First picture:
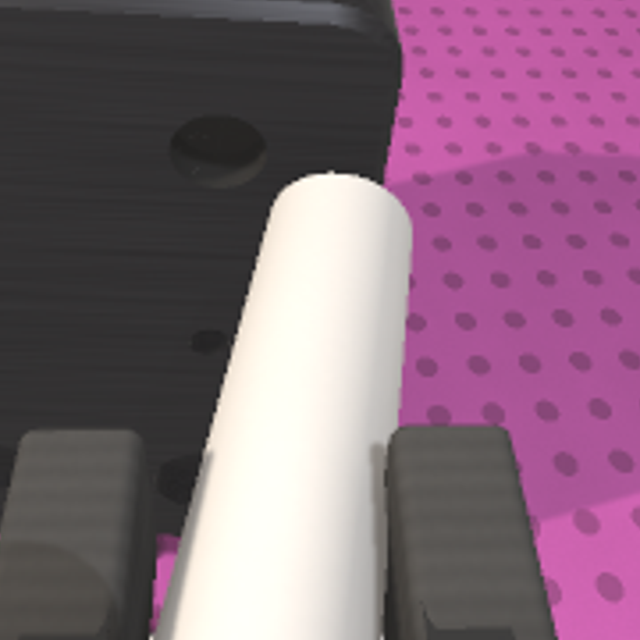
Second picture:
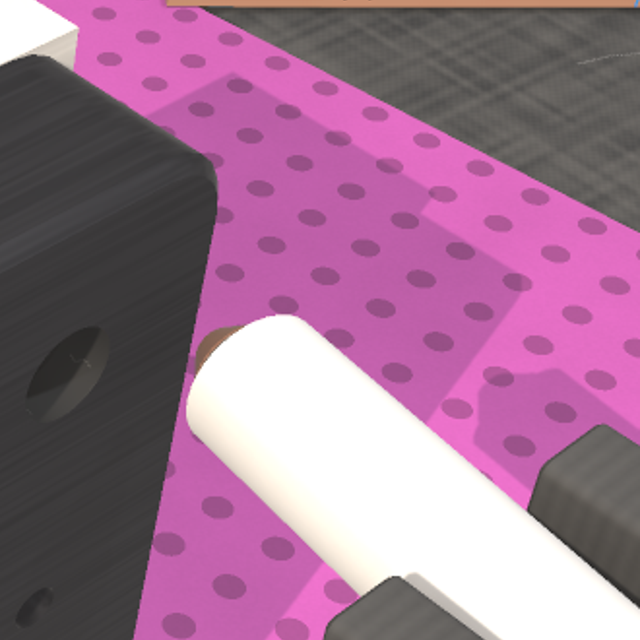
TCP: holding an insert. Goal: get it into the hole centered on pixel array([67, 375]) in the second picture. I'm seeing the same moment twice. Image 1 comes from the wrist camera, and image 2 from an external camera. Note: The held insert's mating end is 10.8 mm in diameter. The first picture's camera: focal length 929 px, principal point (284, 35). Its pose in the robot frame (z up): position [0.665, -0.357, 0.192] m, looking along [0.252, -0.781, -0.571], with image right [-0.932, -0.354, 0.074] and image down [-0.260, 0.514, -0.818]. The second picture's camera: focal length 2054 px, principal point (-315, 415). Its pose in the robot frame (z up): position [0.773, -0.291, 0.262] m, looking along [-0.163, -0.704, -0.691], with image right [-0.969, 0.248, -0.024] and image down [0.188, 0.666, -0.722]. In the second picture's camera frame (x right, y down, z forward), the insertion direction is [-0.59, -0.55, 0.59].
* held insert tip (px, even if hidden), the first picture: (346, 193)
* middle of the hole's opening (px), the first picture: (218, 152)
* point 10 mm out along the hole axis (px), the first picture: (214, 211)
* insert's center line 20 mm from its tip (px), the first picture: (324, 321)
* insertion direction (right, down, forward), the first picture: [-0.02, -0.57, 0.82]
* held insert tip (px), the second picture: (215, 346)
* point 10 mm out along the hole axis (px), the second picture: (135, 427)
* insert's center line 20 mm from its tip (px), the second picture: (334, 456)
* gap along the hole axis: 6.3 mm
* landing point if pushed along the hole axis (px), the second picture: (172, 316)
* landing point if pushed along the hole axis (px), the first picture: (343, 157)
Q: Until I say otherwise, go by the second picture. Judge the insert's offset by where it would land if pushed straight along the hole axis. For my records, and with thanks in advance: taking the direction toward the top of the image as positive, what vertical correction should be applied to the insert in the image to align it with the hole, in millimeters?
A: -11.6 mm
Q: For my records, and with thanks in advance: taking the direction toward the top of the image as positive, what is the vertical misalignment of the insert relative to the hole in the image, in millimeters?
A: +11.6 mm
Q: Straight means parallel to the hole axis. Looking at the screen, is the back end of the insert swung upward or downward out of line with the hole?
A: downward
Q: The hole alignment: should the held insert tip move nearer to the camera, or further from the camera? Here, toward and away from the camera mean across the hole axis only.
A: nearer
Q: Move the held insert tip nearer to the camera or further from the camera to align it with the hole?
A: nearer
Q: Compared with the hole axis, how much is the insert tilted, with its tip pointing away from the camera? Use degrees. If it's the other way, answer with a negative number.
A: 10
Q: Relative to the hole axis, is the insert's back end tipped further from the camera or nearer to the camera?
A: nearer
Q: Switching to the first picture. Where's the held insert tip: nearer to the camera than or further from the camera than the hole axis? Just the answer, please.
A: further
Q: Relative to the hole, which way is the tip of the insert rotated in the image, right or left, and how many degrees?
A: Right, 11 degrees
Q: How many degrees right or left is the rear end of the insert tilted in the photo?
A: 11° left.
